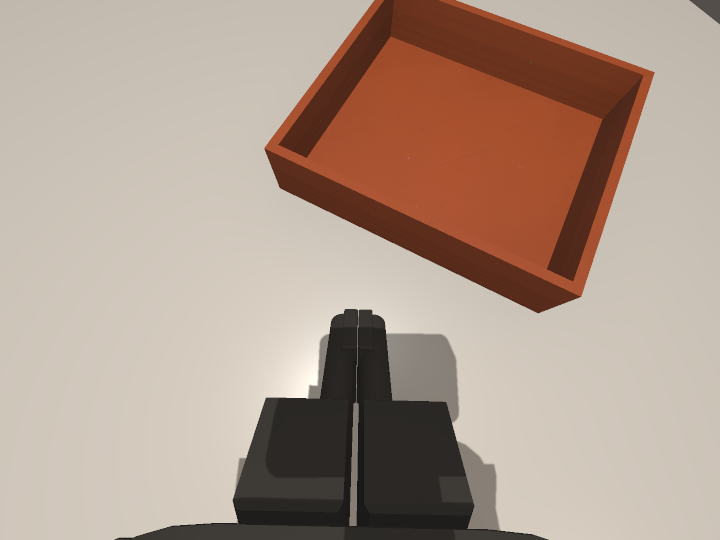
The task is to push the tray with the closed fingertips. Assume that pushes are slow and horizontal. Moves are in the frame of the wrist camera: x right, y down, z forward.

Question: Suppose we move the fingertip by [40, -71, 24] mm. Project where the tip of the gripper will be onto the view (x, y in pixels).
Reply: [448, 163]

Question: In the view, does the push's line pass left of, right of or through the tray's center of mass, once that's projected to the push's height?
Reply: Through it

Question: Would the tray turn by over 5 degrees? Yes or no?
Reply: No
